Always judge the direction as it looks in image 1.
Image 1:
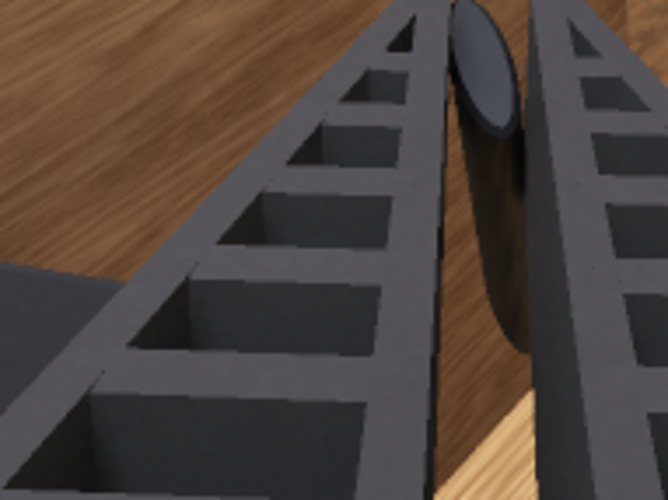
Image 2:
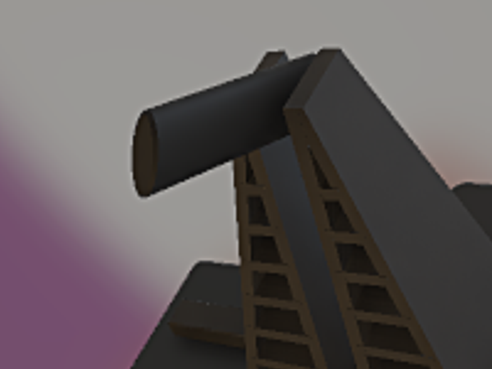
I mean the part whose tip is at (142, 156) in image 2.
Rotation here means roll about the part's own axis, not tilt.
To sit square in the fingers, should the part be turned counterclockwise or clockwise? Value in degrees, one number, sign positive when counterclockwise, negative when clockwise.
-16
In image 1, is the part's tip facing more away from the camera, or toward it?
away
